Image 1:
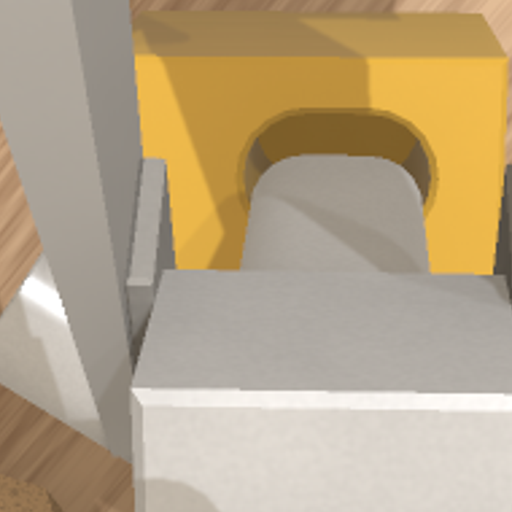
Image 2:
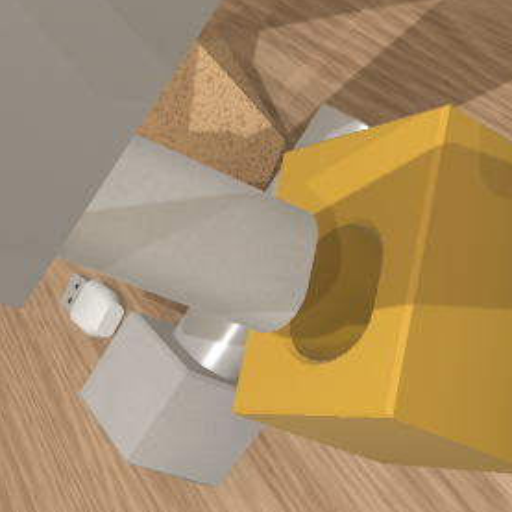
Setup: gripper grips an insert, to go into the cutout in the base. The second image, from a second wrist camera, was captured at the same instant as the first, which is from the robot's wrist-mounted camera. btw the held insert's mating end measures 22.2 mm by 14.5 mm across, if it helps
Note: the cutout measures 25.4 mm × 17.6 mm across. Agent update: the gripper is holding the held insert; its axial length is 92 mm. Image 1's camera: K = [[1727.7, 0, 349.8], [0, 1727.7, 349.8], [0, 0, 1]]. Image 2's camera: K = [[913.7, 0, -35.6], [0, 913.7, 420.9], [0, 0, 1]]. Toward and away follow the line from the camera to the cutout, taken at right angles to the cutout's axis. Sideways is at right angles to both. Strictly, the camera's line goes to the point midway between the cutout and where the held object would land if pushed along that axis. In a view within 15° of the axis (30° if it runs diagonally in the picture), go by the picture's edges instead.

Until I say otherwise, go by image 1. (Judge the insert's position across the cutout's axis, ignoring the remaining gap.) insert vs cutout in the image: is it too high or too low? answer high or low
low
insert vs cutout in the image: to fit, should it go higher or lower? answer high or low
high
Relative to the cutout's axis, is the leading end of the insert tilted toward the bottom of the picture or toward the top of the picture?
up
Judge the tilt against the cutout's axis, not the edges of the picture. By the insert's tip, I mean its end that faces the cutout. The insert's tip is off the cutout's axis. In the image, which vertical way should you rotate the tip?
Down
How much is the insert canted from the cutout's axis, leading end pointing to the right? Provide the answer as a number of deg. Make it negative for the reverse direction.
0
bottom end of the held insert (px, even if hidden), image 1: (336, 208)
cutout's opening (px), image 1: (337, 179)
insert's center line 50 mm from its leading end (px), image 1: (333, 364)
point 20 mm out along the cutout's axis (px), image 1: (337, 215)
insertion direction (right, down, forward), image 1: [-0.01, -0.32, 0.95]
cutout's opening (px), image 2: (330, 290)
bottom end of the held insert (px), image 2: (282, 271)
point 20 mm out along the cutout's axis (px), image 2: (250, 254)
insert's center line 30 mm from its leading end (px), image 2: (142, 214)
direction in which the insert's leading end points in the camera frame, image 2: [0.89, 0.24, 0.39]
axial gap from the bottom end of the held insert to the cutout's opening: 10.9 mm
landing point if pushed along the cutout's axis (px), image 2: (324, 290)
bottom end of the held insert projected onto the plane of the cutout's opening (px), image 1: (336, 189)
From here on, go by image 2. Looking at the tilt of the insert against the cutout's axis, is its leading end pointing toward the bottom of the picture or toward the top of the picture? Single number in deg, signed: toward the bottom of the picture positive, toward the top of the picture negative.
-2
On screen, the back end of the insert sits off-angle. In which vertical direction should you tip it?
Up
